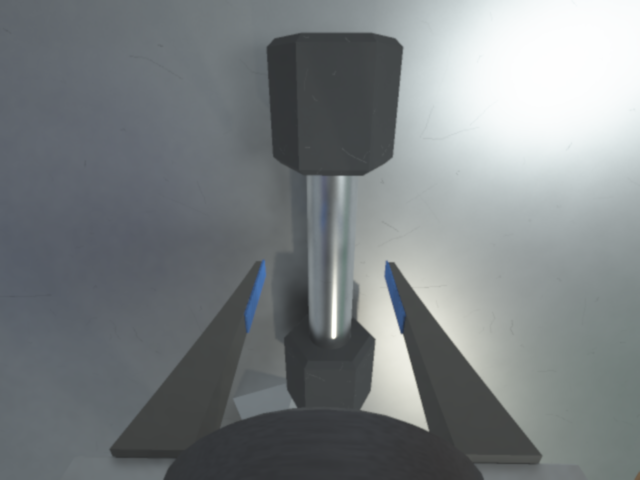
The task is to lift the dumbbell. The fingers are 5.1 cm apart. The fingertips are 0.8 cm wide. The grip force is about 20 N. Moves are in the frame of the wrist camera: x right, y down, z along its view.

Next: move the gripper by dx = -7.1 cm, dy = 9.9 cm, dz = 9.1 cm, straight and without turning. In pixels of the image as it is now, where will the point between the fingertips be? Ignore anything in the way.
(221, 400)

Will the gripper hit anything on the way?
Yes
